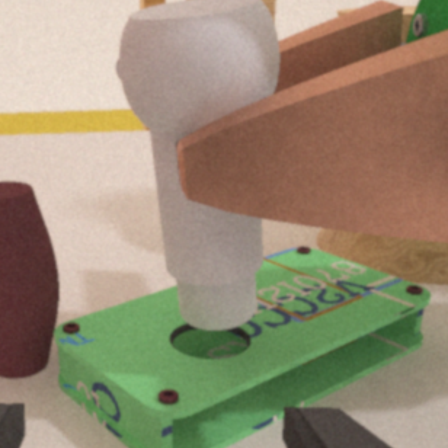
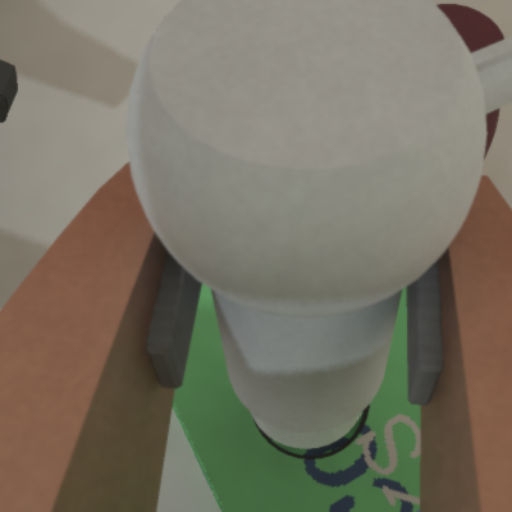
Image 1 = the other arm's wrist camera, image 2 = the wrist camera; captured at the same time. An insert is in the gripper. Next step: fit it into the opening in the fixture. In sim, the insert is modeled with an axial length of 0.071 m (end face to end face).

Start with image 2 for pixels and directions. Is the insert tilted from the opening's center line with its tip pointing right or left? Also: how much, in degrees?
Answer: right, 6°
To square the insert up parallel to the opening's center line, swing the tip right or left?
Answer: left
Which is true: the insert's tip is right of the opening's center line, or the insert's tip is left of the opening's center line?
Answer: left
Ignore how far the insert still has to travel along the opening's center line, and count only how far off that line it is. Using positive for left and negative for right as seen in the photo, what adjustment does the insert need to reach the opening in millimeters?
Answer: -0.8 mm
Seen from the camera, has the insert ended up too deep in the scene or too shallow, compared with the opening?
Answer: Too shallow
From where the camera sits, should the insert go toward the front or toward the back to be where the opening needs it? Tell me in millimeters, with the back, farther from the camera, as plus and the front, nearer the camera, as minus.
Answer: +1.9 mm
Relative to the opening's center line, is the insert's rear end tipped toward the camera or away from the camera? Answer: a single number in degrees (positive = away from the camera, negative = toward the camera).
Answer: 5
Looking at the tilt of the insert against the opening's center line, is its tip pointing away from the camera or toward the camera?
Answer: toward
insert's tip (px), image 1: (218, 310)
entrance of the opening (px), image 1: (210, 338)
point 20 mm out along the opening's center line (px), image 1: (211, 267)
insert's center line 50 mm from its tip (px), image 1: (202, 113)
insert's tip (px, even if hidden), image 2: (306, 390)
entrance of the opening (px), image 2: (310, 396)
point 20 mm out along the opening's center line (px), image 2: (321, 359)
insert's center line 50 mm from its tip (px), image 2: (307, 205)
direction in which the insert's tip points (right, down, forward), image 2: [-0.03, 0.62, 0.79]
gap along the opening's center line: 0.0088 m
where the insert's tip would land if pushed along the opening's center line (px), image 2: (302, 405)
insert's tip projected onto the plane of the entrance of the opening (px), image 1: (217, 340)
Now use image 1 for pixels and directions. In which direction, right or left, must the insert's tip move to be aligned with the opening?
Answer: left
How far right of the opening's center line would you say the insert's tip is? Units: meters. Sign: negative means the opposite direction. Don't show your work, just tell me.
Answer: 0.0019
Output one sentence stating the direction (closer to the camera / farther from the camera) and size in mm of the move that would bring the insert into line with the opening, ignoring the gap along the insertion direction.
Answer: Move it 0.9 mm farther from the camera.
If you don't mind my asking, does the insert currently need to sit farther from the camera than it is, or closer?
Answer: farther
